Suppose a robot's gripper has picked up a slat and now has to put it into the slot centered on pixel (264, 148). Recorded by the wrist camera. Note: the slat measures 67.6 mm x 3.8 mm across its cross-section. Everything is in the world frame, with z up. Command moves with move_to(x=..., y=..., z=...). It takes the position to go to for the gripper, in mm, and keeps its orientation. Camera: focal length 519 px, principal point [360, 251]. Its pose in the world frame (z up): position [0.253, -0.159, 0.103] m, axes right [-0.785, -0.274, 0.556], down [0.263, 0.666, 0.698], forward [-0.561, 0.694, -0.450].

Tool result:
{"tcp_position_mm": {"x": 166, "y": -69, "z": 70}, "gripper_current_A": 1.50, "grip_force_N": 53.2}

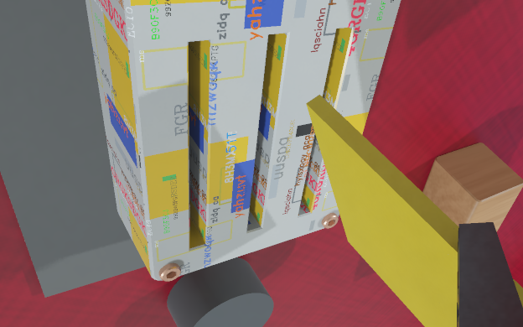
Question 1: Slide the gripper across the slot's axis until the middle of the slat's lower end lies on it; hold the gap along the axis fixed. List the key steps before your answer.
Now at {"x": 166, "y": -69, "z": 70}
Move by {"x": 12, "y": 1, "z": 0}
x: 166 + 12 = 178
y: -69 + 1 = -68
z: 70 + 0 = 70
Final answer: move_to(x=178, y=-68, z=70)
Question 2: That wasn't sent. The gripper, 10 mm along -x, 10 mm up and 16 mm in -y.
move_to(x=156, y=-85, z=80)
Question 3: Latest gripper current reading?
1.50 A
